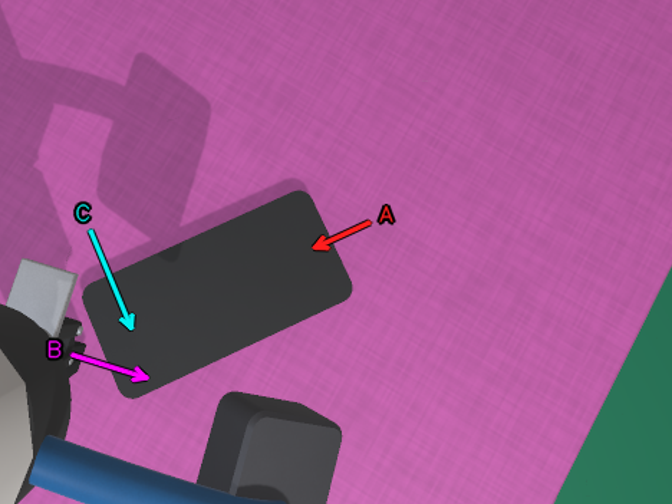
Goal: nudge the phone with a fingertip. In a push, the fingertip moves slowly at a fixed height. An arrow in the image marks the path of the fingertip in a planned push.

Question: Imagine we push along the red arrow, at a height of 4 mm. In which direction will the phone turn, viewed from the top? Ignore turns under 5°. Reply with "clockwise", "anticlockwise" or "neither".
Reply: neither
